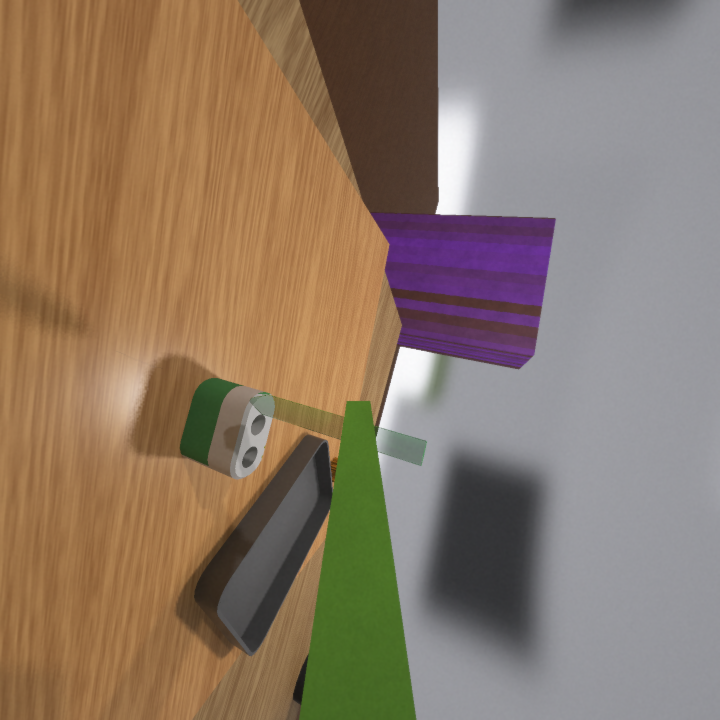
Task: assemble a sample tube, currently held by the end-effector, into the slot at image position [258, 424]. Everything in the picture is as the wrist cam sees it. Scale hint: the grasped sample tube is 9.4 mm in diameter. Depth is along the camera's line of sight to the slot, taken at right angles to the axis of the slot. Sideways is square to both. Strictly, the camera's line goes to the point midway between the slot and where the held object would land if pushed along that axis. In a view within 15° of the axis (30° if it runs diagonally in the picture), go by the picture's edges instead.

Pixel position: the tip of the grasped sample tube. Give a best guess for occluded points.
(251, 400)
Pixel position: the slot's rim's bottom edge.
(254, 435)
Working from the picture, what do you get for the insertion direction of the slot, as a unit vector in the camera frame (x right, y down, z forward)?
[-0.92, -0.20, 0.32]
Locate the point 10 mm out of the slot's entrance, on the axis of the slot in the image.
(272, 429)
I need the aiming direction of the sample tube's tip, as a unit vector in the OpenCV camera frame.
[-0.92, -0.20, 0.32]
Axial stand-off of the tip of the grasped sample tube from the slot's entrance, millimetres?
12 mm
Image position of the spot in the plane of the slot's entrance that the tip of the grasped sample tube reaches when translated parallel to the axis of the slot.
(231, 393)
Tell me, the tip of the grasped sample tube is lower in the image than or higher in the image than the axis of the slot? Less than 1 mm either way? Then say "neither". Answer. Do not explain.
Higher
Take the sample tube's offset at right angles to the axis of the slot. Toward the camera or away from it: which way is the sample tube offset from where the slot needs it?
Toward
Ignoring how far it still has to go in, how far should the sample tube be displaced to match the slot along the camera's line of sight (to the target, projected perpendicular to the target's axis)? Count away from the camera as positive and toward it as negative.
+30 mm
